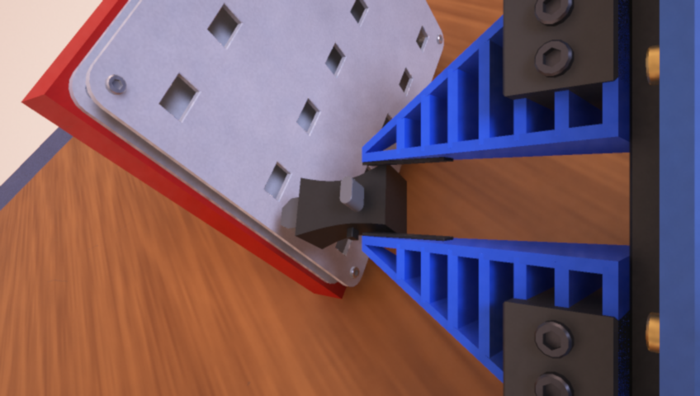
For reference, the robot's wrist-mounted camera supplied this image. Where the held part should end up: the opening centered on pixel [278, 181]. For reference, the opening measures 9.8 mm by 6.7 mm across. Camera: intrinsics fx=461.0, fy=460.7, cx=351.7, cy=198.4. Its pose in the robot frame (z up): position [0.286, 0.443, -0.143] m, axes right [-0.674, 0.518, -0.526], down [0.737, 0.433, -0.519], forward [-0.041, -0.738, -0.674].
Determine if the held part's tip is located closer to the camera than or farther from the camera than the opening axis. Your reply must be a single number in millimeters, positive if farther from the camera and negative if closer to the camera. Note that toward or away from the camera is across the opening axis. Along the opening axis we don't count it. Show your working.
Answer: Tip at (284, 218), opening at (278, 181)
Gap along the axis ≈ 8.7 mm
Pushed straight in, it lands at (264, 216)
Its miss has a component of 13.3 px closer to the camera
Scale that way ≈ 2.58 px/mm
Offset = 13.3 / 2.58 = 5.2 mm
Answer: -5.2
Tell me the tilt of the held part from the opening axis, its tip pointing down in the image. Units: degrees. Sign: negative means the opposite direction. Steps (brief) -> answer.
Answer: Tip at (284, 218)
30 mm back along its center line: (382, 203)
If it were straight, that would be at (371, 223)
The difference has a component of 20.2 px up in the image
At about 4.1 px/mm, that's 20.2 / 4.1 = 4.9 mm
Its back end leans asin(4.9 / 30) = 9° that way, so its tip points down in the image
Answer: 9
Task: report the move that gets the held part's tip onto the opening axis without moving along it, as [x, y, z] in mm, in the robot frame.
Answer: [-10.3, -5.7, 0.9]
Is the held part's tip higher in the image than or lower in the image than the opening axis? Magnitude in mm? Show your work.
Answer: Tip at (284, 218), opening at (278, 181)
Gap along the axis ≈ 8.7 mm
Pushed straight in, it lands at (264, 216)
Its miss has a component of 36.0 px down in the image
Scale that way ≈ 3.39 px/mm
Offset = 36.0 / 3.39 = 10.6 mm
Answer: 10.6 mm lower
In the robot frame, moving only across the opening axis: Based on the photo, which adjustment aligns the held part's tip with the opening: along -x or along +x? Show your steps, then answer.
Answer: Move down in the image ≈ -10.6 mm, along [0.76, 0.42, -0.50]
Move farther from the camera ≈ 5.2 mm, along [-0.44, -0.24, -0.87]
x: -10.6 × 0.76 + 5.2 × -0.44 = -10.3 mm
Answer: -x
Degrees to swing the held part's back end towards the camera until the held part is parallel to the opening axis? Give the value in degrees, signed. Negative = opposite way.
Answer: 11
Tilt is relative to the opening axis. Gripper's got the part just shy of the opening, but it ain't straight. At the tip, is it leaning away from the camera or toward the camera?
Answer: Toward
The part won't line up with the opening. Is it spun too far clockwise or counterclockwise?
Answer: It's spun 11° too far counterclockwise.
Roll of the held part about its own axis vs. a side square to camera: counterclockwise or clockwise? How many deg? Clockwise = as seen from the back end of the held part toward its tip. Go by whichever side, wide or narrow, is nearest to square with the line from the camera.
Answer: 24 deg clockwise
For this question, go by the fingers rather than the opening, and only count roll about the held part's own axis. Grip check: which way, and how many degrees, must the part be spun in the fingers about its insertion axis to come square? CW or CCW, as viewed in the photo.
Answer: CCW 21°
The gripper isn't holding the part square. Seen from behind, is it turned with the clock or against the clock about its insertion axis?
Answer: It's turned with the clock.
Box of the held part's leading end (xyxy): [280, 207, 288, 228]
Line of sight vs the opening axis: 42 deg
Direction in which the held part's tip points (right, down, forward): [-0.88, 0.14, 0.46]
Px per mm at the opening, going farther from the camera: 2.5
